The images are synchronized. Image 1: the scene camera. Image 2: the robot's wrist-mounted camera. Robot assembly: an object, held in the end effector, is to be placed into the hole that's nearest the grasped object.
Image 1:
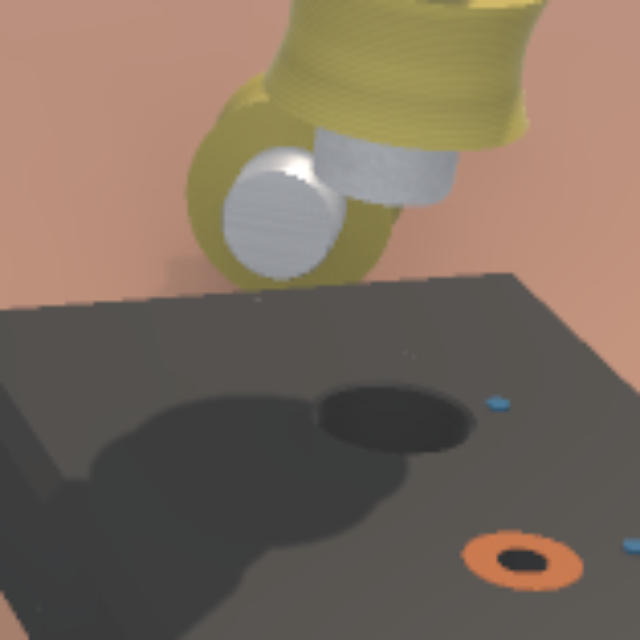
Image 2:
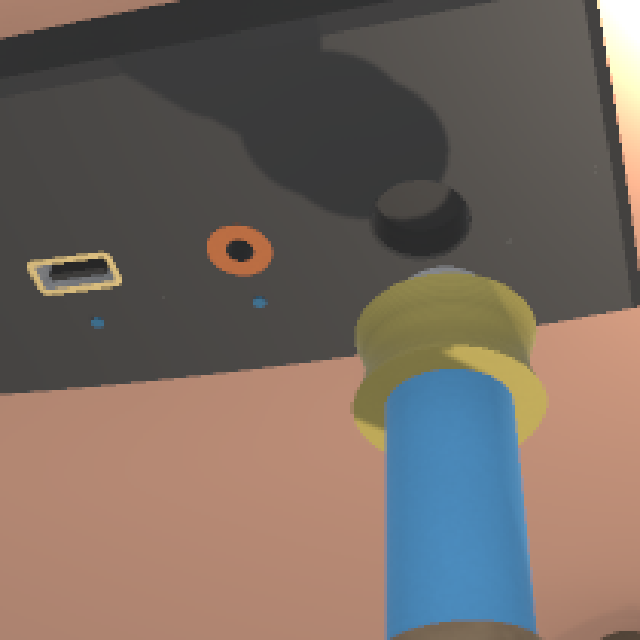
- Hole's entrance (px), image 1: (393, 416)
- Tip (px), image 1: (380, 181)
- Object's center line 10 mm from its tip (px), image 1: (401, 63)
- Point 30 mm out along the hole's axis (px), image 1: (436, 79)
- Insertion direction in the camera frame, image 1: [-0.07, 0.80, 0.60]
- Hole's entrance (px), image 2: (420, 220)
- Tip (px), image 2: (443, 299)
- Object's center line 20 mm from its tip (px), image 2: (450, 422)
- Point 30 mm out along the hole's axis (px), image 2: (420, 370)
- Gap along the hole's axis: 20.2 mm
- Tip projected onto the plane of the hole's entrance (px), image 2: (441, 204)
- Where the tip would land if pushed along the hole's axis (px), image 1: (354, 401)
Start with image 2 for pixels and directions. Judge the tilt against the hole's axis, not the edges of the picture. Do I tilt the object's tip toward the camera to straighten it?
No.
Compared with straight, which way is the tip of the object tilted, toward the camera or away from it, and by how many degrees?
Toward the camera, 3.9°
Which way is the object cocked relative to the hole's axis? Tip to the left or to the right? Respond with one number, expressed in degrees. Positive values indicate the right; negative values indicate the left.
-1.1
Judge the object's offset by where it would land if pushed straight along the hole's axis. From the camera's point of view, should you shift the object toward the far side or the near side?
The far side
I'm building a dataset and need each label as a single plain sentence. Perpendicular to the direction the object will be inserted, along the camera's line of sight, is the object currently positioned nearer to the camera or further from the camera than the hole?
It is positioned nearer to the camera.
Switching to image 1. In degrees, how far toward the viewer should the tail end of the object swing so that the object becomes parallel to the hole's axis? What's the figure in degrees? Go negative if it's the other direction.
2.0
